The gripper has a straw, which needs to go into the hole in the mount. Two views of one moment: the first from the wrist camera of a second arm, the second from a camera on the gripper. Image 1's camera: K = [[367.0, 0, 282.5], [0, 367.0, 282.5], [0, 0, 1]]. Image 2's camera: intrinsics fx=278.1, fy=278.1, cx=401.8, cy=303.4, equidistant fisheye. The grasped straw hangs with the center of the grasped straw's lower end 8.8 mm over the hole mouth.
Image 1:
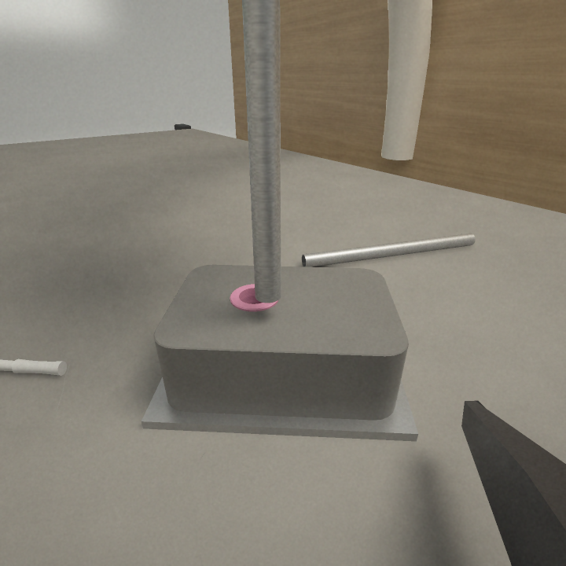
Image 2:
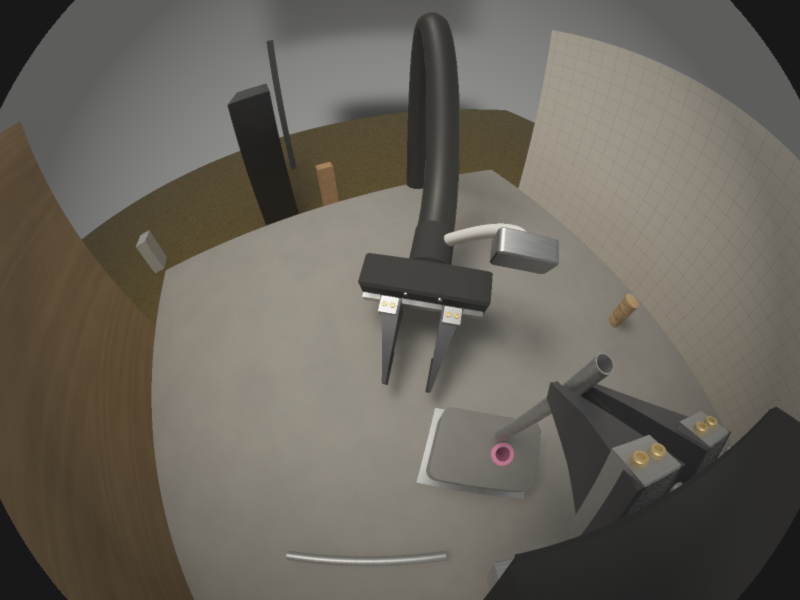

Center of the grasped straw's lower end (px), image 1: (268, 296)
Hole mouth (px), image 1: (254, 295)
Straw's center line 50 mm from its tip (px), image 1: (264, 165)
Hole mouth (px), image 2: (502, 454)
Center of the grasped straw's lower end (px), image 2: (500, 435)
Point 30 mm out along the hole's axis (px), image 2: (515, 449)
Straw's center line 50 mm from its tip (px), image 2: (523, 422)
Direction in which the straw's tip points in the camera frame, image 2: [0.00, 0.60, 0.80]
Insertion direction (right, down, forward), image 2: [0.00, 0.60, 0.80]
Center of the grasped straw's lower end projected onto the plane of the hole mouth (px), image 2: (497, 437)
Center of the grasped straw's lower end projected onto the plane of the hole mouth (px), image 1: (268, 314)
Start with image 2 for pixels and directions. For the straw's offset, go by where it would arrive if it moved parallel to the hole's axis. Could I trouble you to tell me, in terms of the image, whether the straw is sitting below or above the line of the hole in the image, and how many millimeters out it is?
Above, 15.9 mm
